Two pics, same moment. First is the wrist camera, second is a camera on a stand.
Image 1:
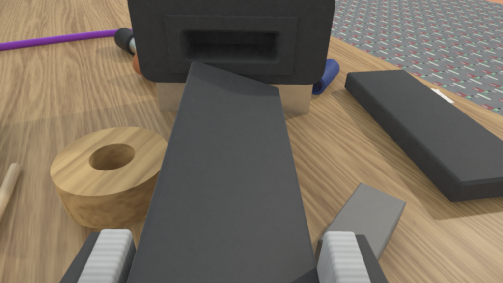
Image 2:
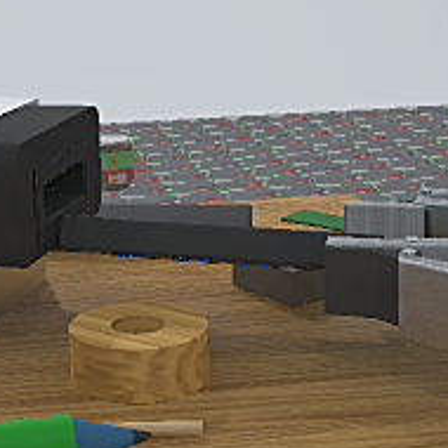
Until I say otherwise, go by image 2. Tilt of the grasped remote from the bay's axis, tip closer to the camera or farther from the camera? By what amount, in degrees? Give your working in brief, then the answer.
If it were straight, the grasped remote would be seen about 71° from end-on
It's seen about 72° from end-on
Its rear end leans 72 - 71 = 1° farther from the camera, so its tip points closer to the camera
Final answer: 1° closer
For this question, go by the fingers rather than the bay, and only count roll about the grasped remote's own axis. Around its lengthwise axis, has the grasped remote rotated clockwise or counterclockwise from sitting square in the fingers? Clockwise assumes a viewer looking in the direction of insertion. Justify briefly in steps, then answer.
Across its tip, its midline runs from (74, 247) to (76, 222)
Square in the fingers, that would run from (76, 246) to (75, 222)
So it's rolled about 19° clockwise
Final answer: clockwise
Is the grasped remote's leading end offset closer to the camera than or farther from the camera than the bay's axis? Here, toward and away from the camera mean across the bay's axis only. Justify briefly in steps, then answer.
Image 2: tip at (75, 234), bay at (66, 189)
Image 1: tip at (233, 84), bay at (231, 47)
Let g be the gap along the axis, d the offset away from image 2's camera, and s the offset downward in image 2
s ≈ 17.4 mm
In image 2 it looks 4.4 mm out along the axis: 0.94 g + 0.34 d - 0.01 s = 4.4
In image 1 it looks 3.2 mm across the axis (right is positive): 0.99 d - 0.14 s = 3.2
Solving: g = 2.8 mm, d = 5.7 mm
Final answer: farther
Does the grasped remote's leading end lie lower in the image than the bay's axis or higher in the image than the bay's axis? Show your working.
Tip at (75, 234), bay at (66, 189)
Gap along the axis ≈ 2.8 mm
Pushed straight in, it lands at (69, 234)
Its miss has a component of 44.4 px down in the image
Scale that way ≈ 2.56 px/mm
Offset = 44.4 / 2.56 = 17.3 mm
Final answer: lower
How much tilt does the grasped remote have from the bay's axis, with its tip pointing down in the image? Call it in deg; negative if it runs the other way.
-1
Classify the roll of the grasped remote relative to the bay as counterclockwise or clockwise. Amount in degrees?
19° clockwise
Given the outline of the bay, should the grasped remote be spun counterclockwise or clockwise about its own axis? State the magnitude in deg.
19° counterclockwise
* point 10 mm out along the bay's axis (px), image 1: (230, 54)
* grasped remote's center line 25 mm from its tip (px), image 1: (232, 109)
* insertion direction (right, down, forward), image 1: [0.00, -0.58, 0.82]
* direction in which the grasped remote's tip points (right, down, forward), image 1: [-0.02, -0.59, 0.80]
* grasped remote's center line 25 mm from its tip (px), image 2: (137, 238)
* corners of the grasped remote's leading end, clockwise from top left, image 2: (59, 218), (92, 225), (90, 249), (57, 244)
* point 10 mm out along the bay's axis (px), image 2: (90, 190)
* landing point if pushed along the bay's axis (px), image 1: (233, 82)
